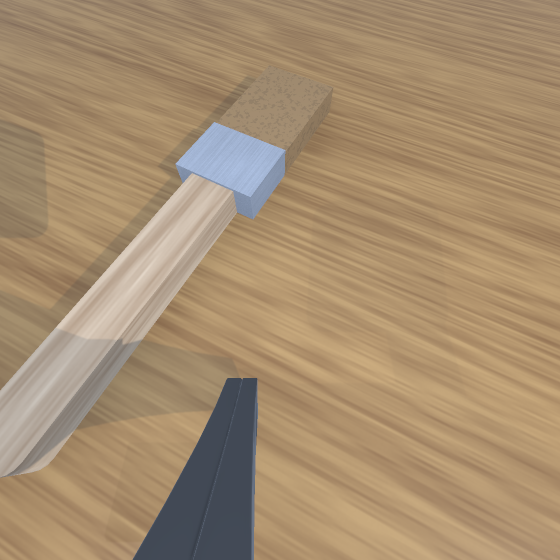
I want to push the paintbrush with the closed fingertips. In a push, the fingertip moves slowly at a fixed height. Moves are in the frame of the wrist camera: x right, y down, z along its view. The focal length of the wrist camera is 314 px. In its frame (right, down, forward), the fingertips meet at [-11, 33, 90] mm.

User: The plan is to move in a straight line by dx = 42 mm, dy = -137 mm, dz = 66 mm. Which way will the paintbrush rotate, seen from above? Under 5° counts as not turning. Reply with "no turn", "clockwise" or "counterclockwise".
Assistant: no turn
